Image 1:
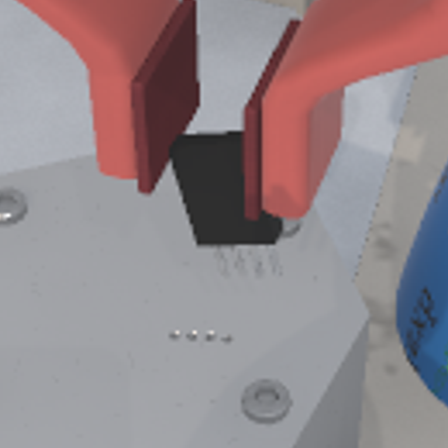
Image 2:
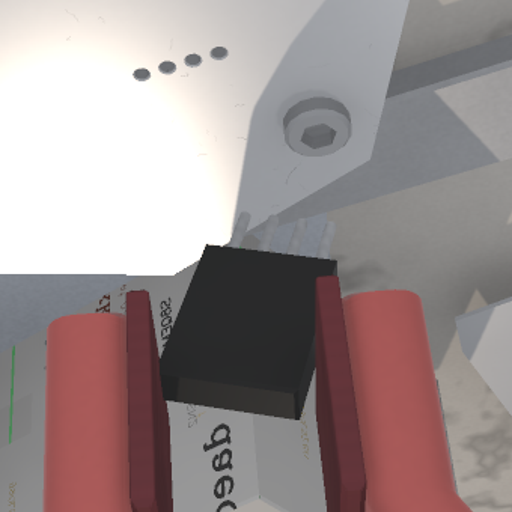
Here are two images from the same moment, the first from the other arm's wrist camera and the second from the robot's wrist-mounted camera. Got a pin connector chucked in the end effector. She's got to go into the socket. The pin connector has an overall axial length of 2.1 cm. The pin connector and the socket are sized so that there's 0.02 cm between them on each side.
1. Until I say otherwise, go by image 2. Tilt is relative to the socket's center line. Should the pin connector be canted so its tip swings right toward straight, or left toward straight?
Left

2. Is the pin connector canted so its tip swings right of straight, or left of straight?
Right

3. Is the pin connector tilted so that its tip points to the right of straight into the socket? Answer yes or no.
yes

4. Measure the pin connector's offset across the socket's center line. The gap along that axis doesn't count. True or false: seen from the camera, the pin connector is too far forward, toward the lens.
False

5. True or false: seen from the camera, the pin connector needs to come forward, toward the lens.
True

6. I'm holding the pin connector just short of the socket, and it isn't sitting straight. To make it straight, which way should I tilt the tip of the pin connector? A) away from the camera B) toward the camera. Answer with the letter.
B

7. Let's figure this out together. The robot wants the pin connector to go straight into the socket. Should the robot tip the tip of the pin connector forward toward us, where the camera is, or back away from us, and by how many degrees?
Forward toward us, 9 degrees.

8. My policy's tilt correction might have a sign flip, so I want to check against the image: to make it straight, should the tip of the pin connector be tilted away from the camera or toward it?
The tip should be tilted toward the camera.

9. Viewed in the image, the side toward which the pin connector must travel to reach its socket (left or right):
Left

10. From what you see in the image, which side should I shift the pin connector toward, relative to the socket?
The left

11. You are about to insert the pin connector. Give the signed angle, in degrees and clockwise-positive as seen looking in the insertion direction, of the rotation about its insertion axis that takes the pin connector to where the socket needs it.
-13°
